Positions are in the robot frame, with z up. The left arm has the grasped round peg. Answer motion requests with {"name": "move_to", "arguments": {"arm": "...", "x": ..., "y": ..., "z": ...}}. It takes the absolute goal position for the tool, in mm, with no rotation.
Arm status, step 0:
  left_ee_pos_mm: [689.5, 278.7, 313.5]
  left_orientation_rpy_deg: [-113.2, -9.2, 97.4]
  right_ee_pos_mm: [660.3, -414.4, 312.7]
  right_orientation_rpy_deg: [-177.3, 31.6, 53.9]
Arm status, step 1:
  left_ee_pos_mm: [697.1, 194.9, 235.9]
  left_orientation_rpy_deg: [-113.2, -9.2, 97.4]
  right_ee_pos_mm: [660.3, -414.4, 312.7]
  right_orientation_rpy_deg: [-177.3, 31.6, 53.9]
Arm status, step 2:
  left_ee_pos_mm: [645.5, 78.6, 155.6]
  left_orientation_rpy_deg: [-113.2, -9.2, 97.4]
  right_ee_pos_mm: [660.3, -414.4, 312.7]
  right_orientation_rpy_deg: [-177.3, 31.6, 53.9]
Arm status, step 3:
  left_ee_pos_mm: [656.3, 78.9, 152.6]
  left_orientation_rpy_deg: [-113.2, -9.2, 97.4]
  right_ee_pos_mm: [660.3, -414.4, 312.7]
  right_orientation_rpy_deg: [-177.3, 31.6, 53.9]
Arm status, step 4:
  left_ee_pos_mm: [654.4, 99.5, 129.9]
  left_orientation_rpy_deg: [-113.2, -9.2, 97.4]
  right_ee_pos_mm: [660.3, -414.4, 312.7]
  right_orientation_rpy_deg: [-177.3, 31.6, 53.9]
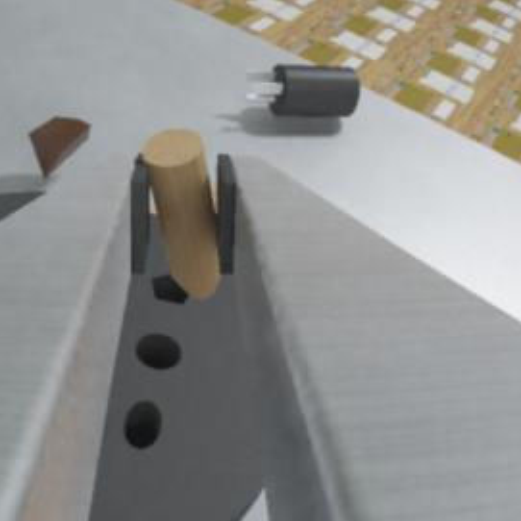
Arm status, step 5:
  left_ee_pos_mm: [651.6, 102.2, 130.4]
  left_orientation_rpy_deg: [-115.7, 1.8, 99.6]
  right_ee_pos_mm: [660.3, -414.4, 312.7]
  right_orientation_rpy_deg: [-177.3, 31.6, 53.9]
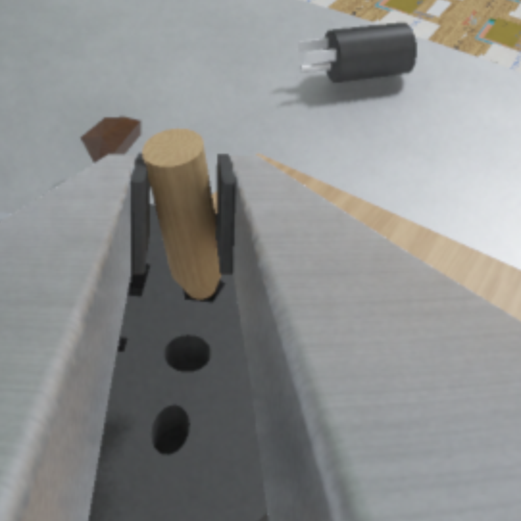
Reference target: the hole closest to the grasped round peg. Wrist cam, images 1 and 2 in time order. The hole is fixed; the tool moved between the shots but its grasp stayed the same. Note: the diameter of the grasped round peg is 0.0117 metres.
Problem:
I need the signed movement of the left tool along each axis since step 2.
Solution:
[6.1, 23.6, -25.2]

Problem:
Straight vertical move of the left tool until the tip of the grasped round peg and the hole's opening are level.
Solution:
{"name": "move_to", "arguments": {"arm": "left", "x": 651.6, "y": 102.2, "z": 101.4}}

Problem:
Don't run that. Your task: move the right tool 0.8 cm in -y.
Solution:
{"name": "move_to", "arguments": {"arm": "right", "x": 660.3, "y": -422.4, "z": 312.7}}
